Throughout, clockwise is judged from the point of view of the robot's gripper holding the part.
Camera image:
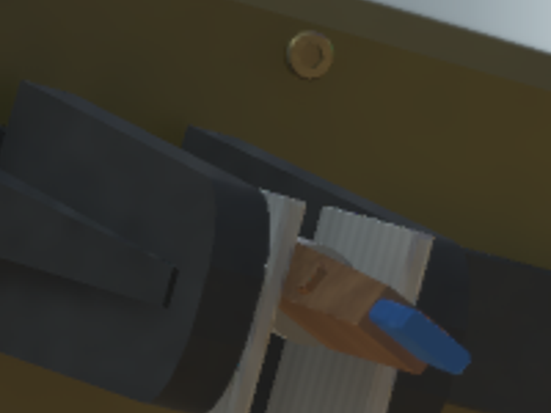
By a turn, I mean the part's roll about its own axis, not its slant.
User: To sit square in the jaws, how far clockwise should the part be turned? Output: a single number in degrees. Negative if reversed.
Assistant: 23.6
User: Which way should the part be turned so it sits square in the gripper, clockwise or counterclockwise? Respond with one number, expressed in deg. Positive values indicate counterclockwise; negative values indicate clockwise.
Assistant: -23.6
